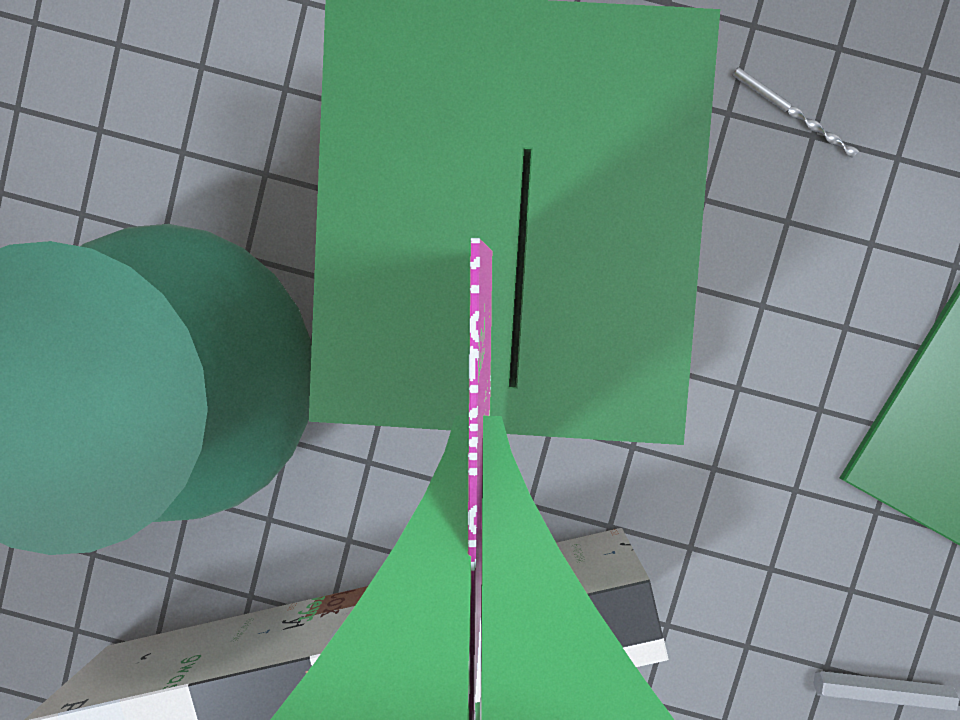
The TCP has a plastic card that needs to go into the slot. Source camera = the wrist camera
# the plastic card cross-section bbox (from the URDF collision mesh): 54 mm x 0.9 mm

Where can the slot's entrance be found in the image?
(519, 269)

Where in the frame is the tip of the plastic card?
(488, 372)

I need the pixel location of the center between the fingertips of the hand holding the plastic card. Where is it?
(478, 428)

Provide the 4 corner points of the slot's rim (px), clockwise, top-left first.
(523, 151), (531, 151), (516, 385), (508, 384)

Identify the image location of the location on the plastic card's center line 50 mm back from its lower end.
(482, 420)

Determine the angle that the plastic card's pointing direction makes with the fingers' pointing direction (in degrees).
36°

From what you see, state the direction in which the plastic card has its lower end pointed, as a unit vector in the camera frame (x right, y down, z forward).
[0.03, -0.13, 0.99]

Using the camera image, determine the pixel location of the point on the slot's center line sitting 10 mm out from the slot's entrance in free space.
(521, 267)

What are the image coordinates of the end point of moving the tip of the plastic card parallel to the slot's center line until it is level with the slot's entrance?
(488, 369)

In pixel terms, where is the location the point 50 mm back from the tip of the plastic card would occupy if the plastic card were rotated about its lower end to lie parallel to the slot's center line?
(484, 403)

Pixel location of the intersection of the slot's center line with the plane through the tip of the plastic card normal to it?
(520, 268)

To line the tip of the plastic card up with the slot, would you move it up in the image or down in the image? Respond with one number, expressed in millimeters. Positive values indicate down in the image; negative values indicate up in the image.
-23

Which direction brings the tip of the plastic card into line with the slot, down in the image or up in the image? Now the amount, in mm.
Up, 23 mm

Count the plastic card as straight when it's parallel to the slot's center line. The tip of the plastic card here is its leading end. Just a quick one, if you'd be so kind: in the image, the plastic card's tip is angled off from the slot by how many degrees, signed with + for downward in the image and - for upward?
-3°

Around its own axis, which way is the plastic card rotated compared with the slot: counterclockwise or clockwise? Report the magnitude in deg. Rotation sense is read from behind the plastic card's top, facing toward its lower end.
Counterclockwise, 3°
